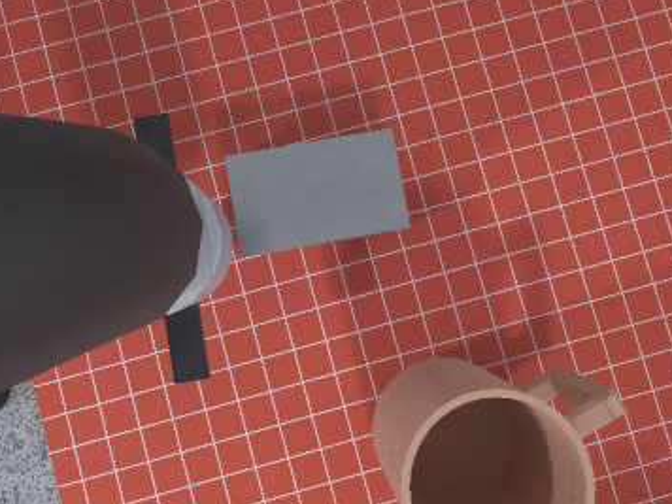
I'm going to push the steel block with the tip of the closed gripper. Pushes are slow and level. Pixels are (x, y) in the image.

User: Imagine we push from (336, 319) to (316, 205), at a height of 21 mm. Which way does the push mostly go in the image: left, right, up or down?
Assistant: up

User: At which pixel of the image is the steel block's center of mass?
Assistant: (316, 194)

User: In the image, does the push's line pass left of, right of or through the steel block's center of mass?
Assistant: Through it

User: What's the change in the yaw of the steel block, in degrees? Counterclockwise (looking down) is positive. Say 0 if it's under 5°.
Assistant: 0
